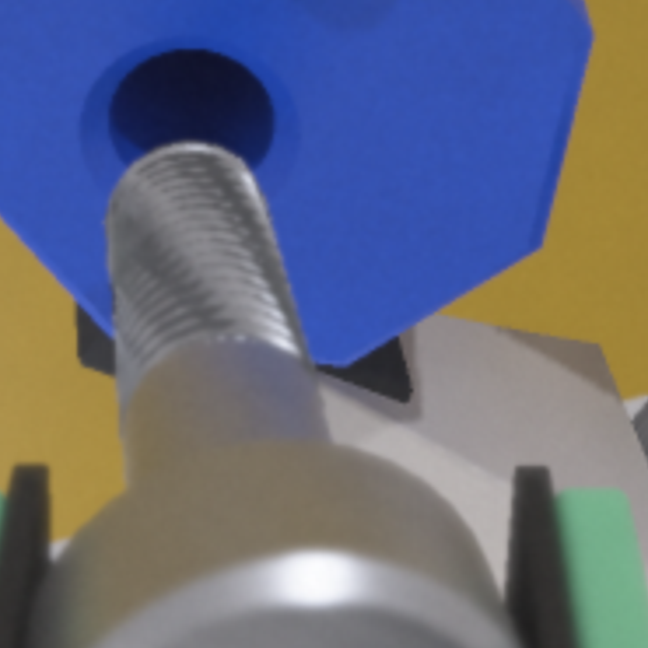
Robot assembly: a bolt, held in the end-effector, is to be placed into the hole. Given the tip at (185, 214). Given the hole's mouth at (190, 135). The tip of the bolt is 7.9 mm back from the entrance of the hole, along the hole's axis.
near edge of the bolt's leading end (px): (193, 141)
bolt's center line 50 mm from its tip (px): (256, 616)
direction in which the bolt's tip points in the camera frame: [-0.21, -0.22, 0.95]
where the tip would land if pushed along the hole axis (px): (192, 160)

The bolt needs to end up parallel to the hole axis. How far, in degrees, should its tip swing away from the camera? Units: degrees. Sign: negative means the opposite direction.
-10

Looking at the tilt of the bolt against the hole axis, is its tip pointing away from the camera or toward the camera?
away

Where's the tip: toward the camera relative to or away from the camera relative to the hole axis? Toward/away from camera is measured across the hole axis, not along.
away

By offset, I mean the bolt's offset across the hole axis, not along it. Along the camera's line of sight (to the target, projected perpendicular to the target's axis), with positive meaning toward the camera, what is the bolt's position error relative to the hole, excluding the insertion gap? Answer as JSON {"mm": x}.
{"mm": -2.2}

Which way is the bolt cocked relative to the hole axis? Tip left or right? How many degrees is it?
left, 7°

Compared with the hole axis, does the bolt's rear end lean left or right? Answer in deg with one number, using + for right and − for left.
7
